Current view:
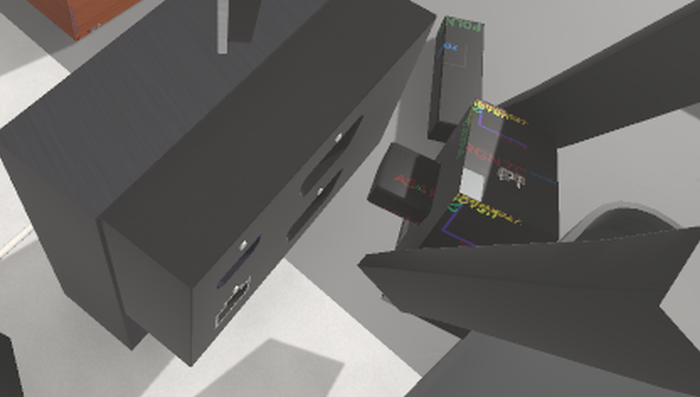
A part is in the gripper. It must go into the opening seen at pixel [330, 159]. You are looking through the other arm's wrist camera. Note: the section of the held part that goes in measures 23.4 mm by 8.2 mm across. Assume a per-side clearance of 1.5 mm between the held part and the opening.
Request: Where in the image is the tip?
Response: (378, 172)
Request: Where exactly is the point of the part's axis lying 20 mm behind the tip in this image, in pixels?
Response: (446, 204)
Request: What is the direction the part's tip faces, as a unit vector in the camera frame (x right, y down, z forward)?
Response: [-0.89, -0.44, 0.11]
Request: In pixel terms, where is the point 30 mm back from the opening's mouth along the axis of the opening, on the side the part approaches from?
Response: (436, 228)
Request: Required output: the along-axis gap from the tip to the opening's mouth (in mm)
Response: 9
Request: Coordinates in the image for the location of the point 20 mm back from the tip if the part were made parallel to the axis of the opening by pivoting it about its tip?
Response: (442, 214)
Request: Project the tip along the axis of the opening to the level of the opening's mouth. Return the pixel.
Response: (349, 153)
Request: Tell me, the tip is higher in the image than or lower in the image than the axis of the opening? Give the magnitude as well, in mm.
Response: 4 mm higher
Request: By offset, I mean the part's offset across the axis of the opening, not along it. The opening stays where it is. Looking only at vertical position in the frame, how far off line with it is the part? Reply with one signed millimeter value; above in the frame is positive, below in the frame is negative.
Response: +4 mm
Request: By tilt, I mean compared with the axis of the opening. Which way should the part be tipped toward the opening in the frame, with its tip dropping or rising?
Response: rising
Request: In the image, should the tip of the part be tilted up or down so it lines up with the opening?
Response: up
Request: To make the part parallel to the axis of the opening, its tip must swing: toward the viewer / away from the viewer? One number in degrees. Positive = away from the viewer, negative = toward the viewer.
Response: 11
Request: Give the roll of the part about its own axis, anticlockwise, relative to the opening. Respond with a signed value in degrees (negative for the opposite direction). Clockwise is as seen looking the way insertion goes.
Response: -19
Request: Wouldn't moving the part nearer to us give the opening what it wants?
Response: Yes
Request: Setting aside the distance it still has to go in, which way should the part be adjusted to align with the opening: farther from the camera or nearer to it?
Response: Nearer
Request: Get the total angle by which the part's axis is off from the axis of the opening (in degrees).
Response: 14
